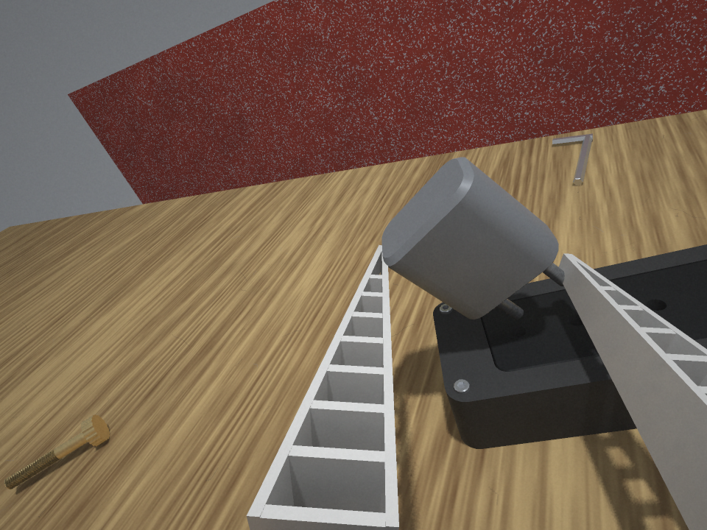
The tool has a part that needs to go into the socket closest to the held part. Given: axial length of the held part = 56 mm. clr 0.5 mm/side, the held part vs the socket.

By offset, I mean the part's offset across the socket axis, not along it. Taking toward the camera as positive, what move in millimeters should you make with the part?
4.1 mm

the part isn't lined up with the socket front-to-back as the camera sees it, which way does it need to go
forward, toward the camera

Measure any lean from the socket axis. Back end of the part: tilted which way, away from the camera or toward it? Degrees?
Toward the camera, 12°

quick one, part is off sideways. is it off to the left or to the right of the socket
to the left

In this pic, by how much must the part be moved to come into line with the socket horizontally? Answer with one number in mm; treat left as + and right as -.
-0.7 mm

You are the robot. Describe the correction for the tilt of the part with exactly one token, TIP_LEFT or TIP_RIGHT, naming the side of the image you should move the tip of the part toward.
TIP_LEFT
